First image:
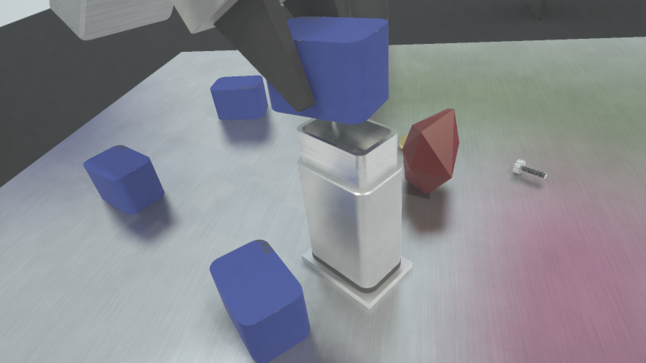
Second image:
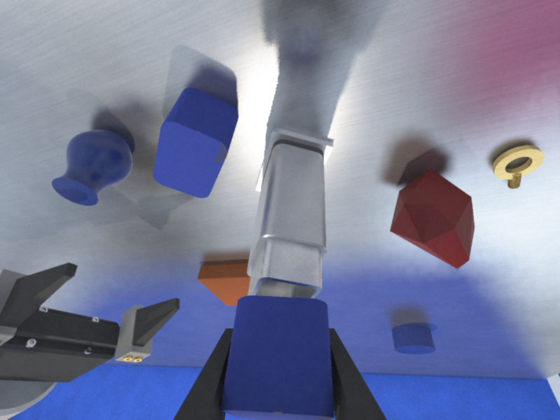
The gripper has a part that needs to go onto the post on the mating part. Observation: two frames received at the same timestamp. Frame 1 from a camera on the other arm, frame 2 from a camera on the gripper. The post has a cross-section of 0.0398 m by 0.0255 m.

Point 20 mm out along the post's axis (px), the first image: (342, 85)
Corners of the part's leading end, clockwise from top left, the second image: (235, 294), (330, 298), (316, 337), (248, 334)
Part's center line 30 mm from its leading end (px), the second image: (277, 416)
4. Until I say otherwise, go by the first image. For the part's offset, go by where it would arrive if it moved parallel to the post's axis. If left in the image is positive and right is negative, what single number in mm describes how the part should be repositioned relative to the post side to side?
-5.7 mm
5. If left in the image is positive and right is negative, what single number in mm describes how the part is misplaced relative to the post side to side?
+5.7 mm
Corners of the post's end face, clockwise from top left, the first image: (293, 128), (333, 106), (401, 130), (360, 158)
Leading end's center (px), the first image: (329, 102)
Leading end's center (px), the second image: (282, 319)
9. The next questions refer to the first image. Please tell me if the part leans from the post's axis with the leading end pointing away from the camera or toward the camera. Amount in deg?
Toward, 2°
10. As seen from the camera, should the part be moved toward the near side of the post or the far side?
near
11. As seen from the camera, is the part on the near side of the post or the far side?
far
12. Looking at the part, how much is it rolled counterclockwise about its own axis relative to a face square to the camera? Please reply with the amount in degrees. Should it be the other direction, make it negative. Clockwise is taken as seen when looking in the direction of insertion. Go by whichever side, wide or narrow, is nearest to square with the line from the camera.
-32
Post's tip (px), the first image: (345, 129)
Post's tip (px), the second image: (280, 299)
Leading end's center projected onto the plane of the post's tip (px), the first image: (331, 124)
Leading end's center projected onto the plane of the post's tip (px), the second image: (284, 292)
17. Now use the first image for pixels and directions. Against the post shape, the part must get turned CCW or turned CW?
CW
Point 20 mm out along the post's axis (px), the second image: (276, 349)
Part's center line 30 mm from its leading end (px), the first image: (322, 29)
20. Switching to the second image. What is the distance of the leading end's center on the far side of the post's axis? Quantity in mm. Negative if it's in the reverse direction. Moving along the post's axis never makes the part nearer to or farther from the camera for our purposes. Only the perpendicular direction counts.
-7.7
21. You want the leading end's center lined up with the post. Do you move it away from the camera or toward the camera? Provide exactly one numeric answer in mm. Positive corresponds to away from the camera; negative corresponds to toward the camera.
7.7
